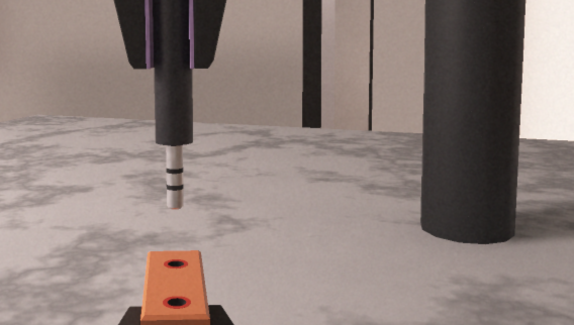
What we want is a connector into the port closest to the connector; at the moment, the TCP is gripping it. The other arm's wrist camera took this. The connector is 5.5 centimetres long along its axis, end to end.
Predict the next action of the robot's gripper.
It's lined up and straight, so slide it straight in.
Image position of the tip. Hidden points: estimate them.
(175, 207)
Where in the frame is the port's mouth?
(176, 302)
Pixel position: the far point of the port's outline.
(176, 298)
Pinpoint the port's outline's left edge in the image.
(167, 302)
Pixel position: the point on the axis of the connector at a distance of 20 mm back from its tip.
(173, 113)
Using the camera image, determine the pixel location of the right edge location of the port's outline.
(186, 302)
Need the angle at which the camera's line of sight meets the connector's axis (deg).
73.5
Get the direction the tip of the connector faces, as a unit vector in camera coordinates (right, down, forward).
[0.01, 0.99, 0.13]
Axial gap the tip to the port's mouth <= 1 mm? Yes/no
No
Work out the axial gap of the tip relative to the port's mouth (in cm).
2.08
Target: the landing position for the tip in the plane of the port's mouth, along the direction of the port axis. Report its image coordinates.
(176, 302)
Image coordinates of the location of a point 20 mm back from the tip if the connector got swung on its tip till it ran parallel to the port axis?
(173, 113)
